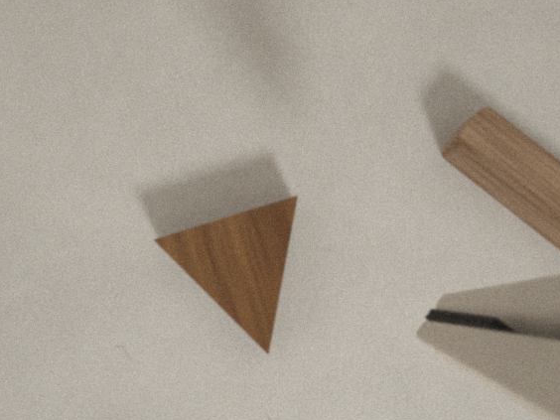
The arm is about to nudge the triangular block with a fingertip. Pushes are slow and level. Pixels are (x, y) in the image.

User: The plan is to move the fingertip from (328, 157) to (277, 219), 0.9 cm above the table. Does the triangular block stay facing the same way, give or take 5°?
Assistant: Yes.
